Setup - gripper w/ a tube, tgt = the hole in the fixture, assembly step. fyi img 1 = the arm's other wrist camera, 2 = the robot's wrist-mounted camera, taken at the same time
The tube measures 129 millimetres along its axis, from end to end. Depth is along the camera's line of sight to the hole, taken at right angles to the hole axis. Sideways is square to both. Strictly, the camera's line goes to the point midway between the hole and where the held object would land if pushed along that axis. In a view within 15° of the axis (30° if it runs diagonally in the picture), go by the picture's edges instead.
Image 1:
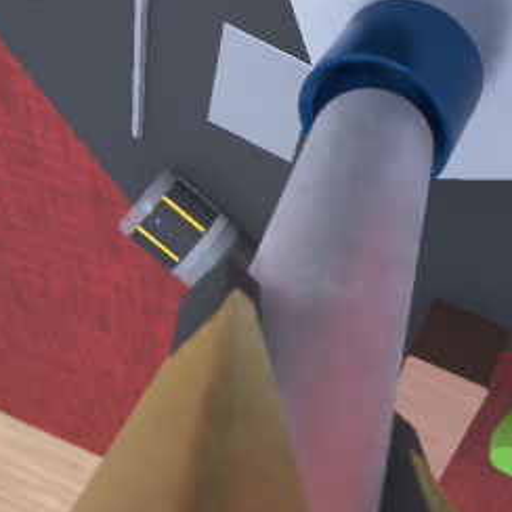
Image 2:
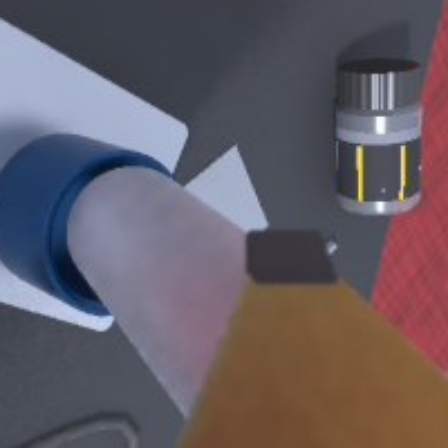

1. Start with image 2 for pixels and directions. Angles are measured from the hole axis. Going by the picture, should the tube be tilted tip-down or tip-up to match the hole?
tip-down
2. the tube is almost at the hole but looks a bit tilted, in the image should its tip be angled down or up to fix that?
its tip should be angled down.
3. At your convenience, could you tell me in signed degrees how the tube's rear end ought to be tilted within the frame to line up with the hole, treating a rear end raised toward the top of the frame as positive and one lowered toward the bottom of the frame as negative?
+9°
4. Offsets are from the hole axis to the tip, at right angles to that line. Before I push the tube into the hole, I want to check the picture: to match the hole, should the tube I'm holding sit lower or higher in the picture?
lower
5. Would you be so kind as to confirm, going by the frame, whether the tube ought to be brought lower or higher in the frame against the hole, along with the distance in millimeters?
Lower, 2 mm
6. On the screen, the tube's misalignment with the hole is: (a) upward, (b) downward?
(a) upward
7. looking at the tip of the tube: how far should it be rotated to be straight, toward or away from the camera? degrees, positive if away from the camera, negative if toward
-17°
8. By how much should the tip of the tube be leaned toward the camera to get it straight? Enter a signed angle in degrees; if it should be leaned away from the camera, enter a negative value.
17°
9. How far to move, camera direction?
1 mm away from the camera.
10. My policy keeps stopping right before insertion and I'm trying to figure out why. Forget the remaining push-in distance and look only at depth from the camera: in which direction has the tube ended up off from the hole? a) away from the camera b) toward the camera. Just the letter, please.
b
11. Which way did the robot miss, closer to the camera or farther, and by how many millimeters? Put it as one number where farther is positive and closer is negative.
-1 mm
